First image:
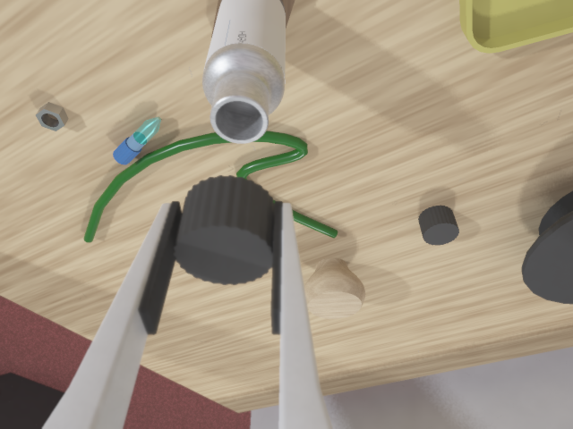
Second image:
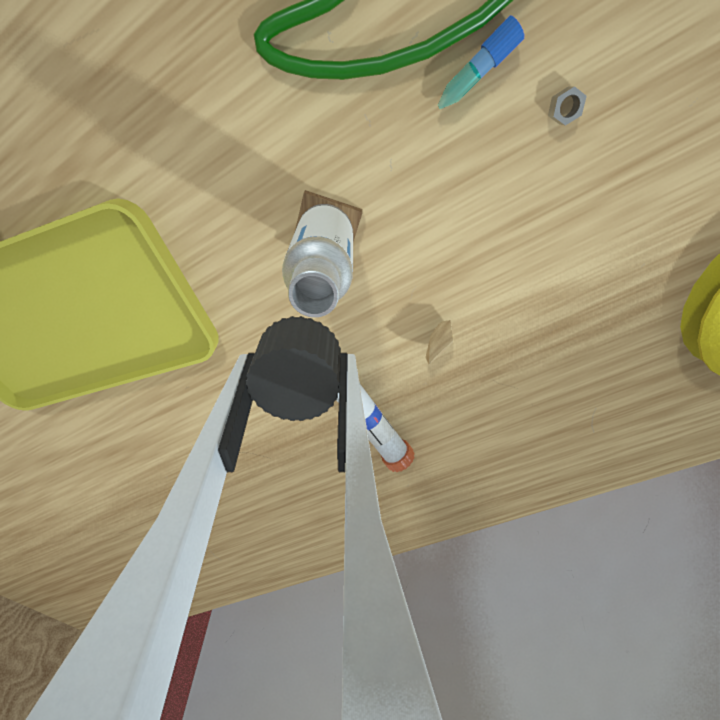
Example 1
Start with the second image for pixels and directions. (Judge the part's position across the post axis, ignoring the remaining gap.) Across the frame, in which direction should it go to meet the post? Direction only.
right
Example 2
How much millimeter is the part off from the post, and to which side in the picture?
0.6 mm to the left
